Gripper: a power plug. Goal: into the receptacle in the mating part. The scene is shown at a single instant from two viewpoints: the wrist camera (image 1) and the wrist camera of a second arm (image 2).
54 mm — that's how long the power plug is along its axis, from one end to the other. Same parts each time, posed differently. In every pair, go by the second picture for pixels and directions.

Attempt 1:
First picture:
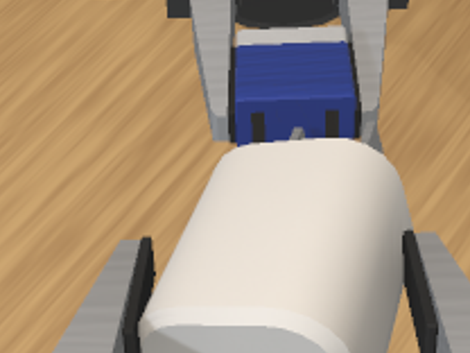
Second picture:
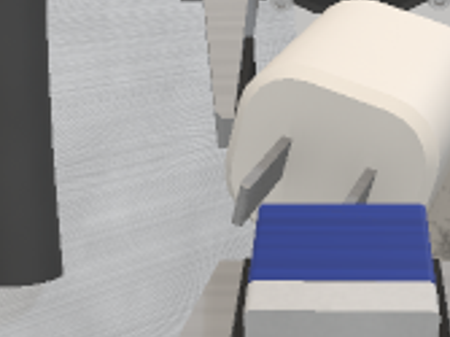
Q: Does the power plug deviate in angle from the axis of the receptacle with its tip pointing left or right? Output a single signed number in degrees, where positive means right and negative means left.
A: -16.3
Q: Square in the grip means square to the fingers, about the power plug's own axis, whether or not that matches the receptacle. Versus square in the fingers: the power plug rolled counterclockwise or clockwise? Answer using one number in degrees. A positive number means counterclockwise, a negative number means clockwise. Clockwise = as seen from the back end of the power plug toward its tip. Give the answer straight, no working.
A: +15.4
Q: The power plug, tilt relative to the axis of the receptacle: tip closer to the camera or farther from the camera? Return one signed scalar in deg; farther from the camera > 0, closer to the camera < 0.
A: -1.6
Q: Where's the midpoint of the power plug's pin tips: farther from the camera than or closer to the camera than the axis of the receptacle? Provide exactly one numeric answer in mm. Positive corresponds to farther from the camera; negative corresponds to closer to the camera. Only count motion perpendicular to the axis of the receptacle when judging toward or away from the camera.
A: 0
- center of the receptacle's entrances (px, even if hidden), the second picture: (341, 246)
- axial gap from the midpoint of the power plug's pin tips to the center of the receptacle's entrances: 5 mm

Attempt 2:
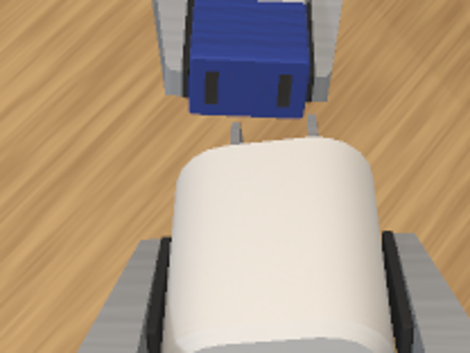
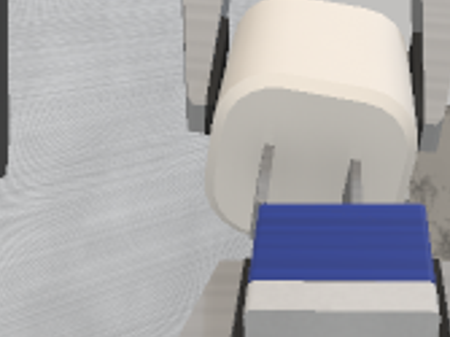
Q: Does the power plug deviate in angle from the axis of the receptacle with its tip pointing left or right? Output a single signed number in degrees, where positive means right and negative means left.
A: -0.1
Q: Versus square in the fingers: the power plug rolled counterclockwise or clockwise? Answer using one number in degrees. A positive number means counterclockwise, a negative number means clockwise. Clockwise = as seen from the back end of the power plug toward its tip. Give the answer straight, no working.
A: +5.6
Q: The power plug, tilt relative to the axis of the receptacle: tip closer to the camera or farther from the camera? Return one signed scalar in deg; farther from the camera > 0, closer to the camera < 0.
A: +0.6
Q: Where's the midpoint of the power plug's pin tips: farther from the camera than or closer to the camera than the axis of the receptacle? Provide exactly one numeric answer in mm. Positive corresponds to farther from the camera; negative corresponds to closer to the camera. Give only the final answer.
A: +2
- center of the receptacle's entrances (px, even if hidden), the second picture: (341, 246)
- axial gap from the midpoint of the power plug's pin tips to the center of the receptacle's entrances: 8 mm

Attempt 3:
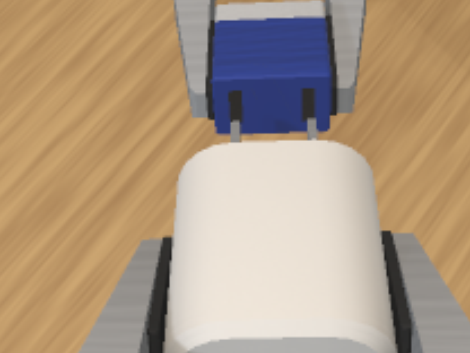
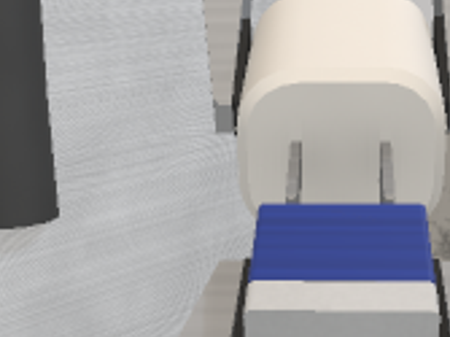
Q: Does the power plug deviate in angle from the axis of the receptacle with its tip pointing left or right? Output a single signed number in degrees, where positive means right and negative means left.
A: 0.0
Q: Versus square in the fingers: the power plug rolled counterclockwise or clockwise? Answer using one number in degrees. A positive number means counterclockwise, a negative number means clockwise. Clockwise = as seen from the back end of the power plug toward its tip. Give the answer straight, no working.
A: 0.0
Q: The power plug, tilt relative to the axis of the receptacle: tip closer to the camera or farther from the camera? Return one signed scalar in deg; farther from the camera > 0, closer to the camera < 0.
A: +0.1
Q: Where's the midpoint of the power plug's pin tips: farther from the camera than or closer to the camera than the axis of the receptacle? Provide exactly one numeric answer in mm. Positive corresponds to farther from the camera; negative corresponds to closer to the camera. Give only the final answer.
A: 0
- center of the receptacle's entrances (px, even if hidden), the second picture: (341, 246)
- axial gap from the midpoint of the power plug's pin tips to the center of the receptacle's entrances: 8 mm

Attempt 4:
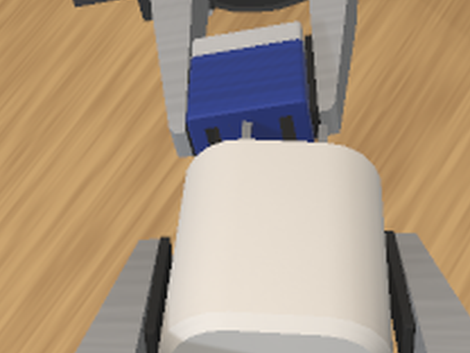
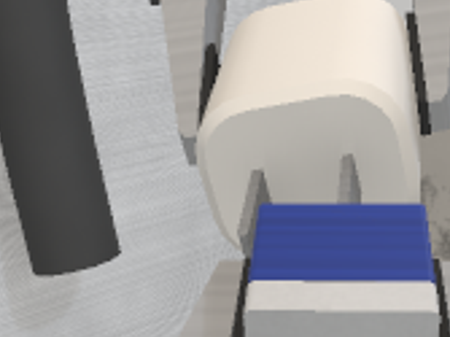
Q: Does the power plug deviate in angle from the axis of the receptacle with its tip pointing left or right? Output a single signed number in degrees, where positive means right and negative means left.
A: -2.4
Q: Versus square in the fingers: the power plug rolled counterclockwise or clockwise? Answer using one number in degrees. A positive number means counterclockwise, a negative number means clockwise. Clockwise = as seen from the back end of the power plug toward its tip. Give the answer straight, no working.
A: -3.3
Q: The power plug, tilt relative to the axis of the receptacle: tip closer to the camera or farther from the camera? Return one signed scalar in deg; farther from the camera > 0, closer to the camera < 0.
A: +2.0
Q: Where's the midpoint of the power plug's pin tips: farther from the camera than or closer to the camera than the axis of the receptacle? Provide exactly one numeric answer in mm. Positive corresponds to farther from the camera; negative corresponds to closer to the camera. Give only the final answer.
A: +1
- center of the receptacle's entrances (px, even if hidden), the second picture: (341, 246)
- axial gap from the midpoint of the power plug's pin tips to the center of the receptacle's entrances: 1 mm
